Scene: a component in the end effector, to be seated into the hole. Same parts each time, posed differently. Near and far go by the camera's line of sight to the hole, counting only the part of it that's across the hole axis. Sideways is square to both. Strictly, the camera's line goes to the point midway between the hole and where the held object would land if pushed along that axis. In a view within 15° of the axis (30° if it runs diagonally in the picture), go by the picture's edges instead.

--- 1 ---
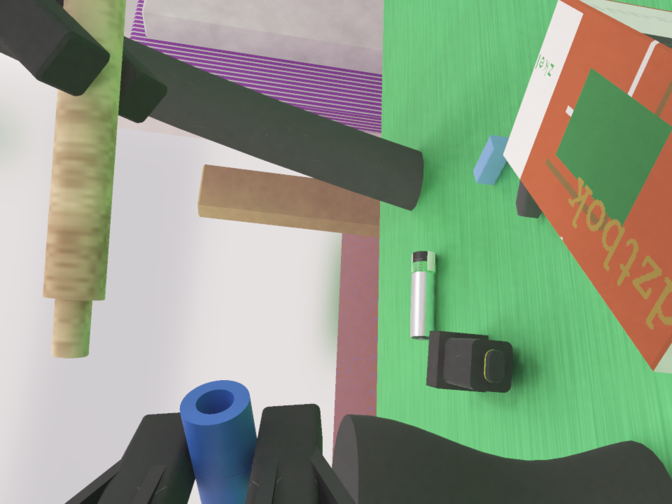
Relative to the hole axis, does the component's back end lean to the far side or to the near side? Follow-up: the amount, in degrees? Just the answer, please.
21° to the far side

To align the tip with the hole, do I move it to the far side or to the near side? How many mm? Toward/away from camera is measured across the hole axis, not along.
15 mm to the near side

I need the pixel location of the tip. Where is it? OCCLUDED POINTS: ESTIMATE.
(69, 355)

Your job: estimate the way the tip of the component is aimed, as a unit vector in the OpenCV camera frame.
[-0.07, 1.00, -0.01]

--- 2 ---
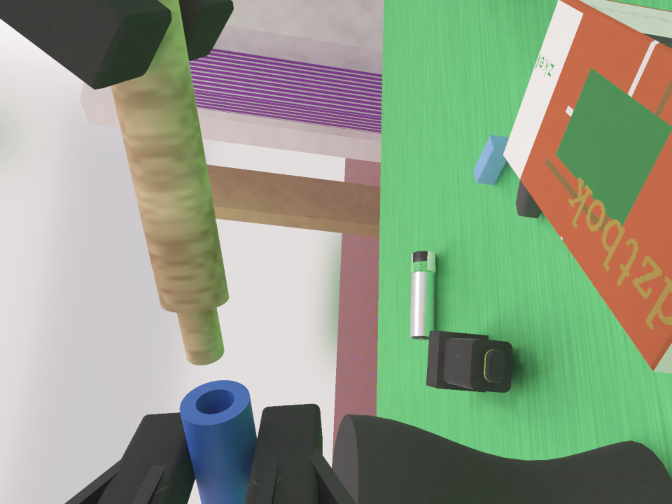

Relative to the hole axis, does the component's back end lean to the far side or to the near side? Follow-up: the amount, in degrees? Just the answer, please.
0°

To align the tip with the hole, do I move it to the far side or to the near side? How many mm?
0 mm

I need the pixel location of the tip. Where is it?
(205, 354)

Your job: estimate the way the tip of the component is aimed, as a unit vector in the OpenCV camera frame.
[0.08, 0.91, 0.42]

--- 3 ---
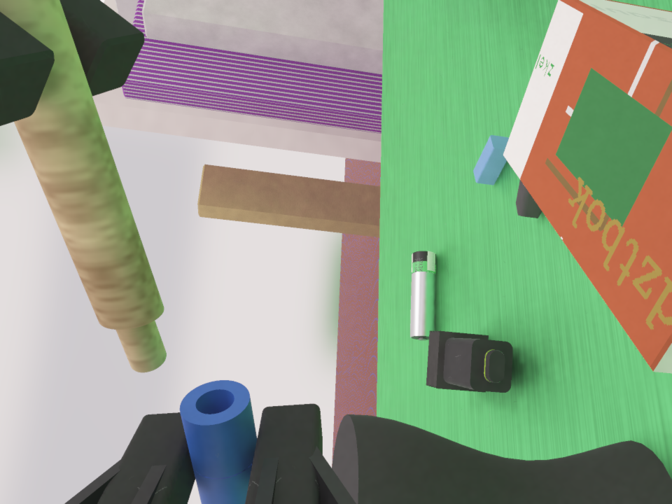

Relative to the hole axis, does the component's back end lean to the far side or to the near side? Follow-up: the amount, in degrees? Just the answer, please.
7° to the near side

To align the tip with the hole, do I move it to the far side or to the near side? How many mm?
6 mm to the near side

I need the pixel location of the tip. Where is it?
(149, 360)

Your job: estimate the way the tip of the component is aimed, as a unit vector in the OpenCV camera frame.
[0.11, 0.83, 0.54]

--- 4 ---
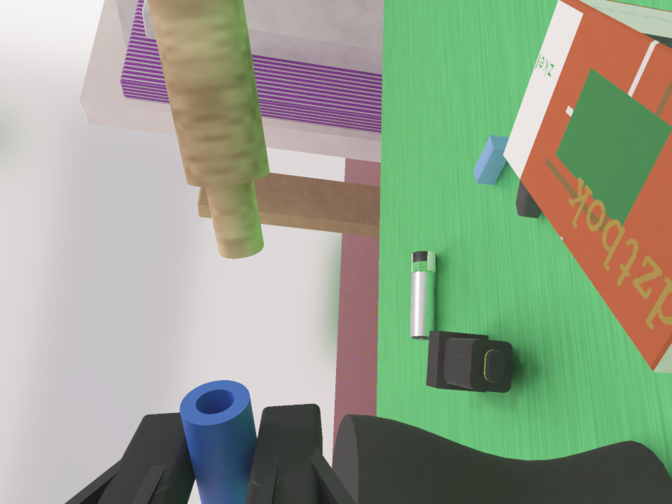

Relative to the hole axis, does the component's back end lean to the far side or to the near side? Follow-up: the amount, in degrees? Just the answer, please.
1° to the far side

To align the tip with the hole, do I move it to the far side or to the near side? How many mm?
9 mm to the far side

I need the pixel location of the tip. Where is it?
(241, 249)

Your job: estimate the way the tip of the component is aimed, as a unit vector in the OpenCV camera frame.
[0.11, 0.91, 0.40]

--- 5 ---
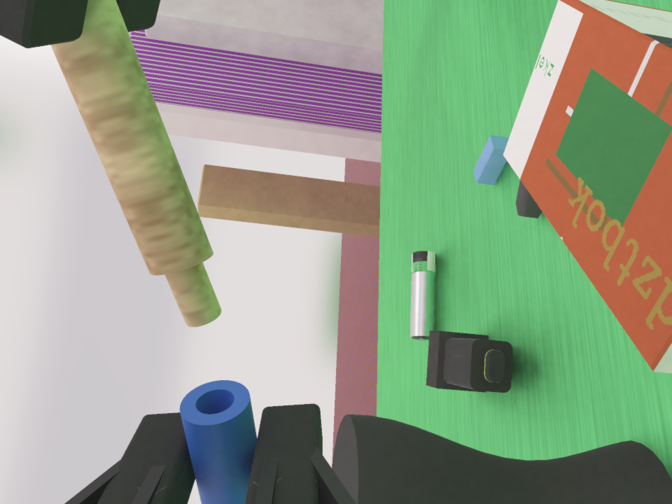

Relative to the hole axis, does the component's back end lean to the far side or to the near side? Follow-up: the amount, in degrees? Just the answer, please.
7° to the far side

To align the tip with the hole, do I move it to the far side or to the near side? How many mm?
3 mm to the near side

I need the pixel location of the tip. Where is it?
(204, 317)

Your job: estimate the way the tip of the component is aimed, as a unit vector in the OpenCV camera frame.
[0.28, 0.90, 0.35]

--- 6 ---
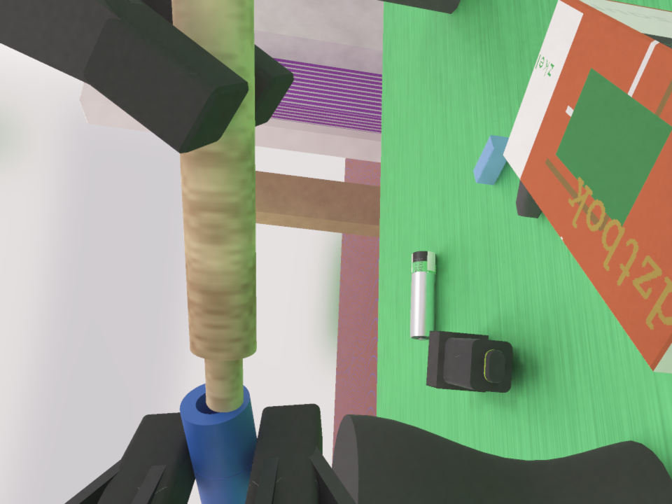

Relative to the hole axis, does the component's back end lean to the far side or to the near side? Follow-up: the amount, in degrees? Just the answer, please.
2° to the far side

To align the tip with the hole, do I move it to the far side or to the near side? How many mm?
1 mm to the far side

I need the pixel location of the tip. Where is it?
(225, 401)

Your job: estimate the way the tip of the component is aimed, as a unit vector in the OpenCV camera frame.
[-0.04, 0.94, 0.35]
